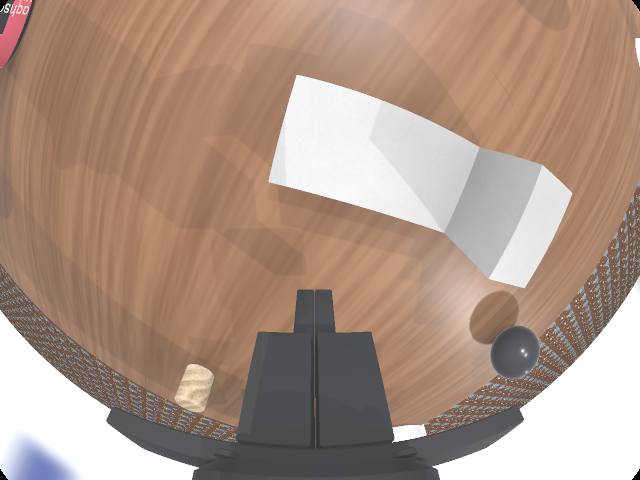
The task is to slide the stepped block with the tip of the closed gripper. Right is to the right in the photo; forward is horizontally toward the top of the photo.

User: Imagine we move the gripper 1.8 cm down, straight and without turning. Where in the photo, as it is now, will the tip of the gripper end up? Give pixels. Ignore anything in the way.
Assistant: [314, 273]

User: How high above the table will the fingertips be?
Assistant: -0.9 cm

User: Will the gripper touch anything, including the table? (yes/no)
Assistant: yes

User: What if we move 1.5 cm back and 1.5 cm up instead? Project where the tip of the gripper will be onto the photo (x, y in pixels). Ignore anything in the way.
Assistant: [315, 344]

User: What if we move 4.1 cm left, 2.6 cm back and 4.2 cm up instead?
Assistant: [218, 402]

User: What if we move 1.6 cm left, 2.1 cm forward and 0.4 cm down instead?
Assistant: [276, 249]

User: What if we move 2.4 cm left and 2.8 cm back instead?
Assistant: [268, 336]

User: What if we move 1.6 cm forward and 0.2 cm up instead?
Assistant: [314, 268]
